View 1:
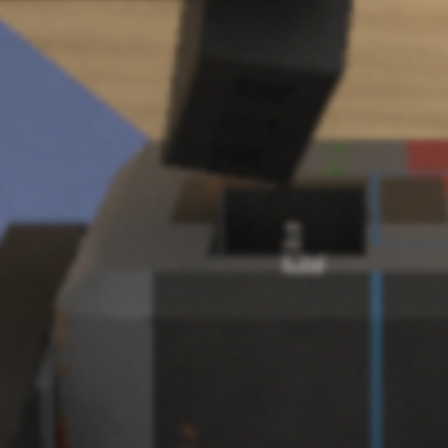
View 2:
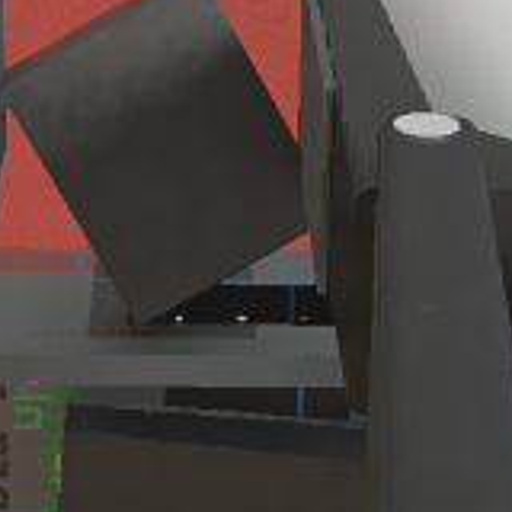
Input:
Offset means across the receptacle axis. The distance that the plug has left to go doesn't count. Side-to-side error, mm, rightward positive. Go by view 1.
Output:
-2.6 mm

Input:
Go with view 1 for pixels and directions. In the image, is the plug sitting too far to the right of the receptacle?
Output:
No

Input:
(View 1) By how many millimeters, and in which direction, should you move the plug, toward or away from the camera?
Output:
1.0 mm toward the camera

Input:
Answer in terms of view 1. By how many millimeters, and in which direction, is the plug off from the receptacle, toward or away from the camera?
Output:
1.0 mm away from the camera

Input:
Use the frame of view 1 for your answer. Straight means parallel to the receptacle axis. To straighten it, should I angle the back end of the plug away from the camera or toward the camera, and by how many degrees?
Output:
Toward the camera, 29 degrees

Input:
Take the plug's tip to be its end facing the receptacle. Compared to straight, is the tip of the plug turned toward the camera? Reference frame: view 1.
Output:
Yes

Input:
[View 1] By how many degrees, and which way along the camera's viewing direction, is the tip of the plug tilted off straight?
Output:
29° toward the camera

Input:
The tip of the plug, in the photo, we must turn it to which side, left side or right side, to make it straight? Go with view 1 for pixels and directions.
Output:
right

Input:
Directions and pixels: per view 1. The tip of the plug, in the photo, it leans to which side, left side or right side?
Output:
left
